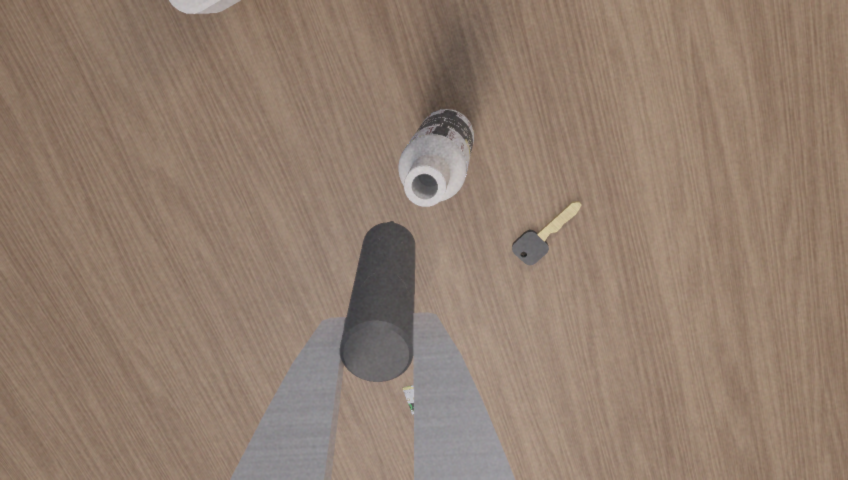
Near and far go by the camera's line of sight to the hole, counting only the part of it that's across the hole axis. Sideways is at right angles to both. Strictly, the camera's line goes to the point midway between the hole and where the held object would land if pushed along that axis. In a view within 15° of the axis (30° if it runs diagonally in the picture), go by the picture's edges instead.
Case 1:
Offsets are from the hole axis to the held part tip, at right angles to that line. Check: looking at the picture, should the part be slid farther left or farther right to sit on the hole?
Farther right
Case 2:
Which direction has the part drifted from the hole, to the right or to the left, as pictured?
It has drifted to the left.
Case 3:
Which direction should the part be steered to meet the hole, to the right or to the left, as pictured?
It should be steered to the right.
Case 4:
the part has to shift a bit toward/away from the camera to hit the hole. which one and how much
toward, 5.0 mm
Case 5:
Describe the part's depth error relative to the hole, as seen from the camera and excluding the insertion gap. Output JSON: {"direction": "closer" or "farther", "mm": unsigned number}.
{"direction": "farther", "mm": 5.0}
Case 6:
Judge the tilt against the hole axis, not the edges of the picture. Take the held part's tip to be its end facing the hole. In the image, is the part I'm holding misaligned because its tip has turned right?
No
